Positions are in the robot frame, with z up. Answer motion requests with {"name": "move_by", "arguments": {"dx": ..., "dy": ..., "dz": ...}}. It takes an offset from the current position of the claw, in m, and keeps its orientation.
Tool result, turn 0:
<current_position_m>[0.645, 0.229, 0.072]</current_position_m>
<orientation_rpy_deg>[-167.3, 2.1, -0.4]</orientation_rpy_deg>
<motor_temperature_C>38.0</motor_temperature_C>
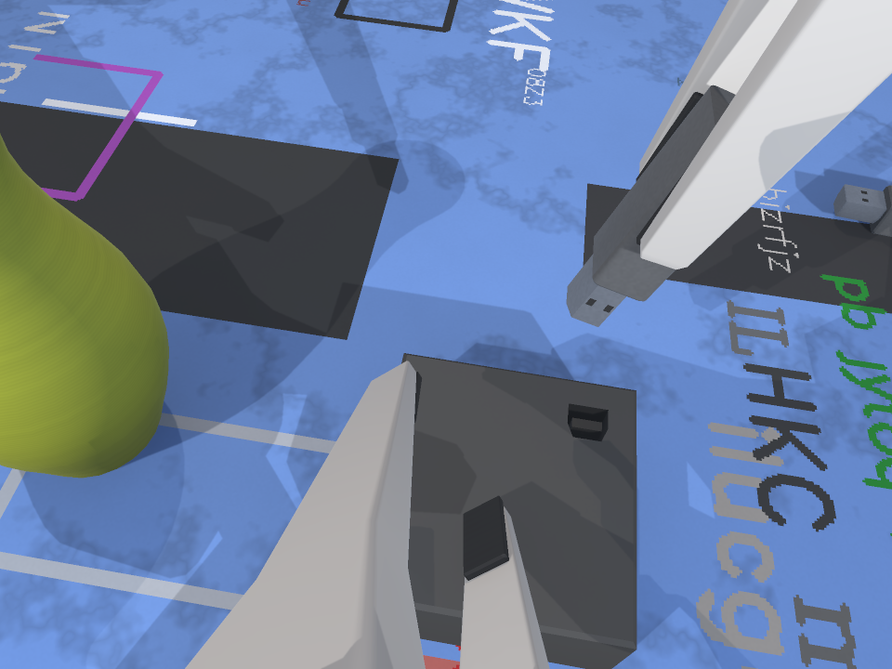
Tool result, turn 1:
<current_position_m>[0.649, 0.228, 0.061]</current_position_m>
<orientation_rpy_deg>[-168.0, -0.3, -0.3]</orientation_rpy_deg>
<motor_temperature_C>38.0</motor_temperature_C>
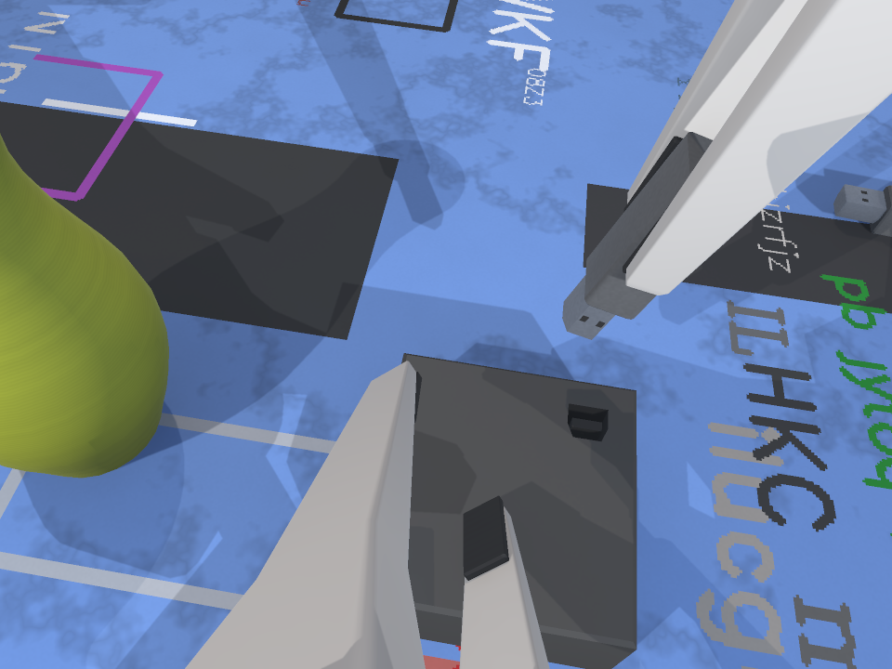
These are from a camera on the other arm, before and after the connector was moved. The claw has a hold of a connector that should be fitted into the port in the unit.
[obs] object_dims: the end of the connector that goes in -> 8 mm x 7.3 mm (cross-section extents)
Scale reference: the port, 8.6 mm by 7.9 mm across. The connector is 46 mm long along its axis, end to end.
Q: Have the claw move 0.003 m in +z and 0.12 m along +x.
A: {"name": "move_by", "arguments": {"dx": 0.120, "dy": 0.000, "dz": 0.003}}
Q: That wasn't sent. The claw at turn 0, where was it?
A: [0.645, 0.229, 0.072]
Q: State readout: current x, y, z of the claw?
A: [0.649, 0.228, 0.061]
